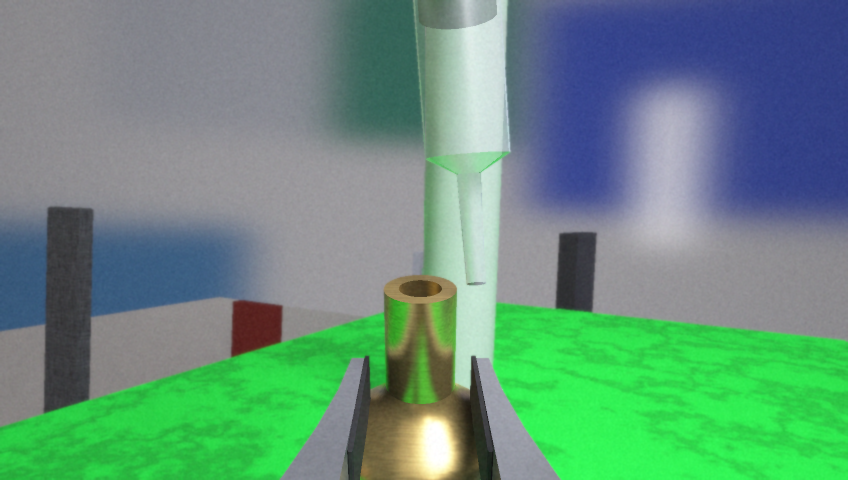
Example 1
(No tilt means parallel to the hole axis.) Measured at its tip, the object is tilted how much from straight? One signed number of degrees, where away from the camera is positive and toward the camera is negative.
-12.3°
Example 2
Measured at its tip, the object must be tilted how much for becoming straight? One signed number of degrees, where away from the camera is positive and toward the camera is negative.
+12.3°
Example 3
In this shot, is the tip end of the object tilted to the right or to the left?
It's tilted to the right.
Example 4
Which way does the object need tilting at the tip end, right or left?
Left
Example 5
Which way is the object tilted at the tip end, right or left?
Right
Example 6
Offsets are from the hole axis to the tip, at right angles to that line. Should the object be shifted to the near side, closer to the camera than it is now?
No
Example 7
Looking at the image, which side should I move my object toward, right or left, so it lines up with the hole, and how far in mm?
Left, 9.9 mm
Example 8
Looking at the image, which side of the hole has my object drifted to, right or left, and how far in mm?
Right, 9.9 mm
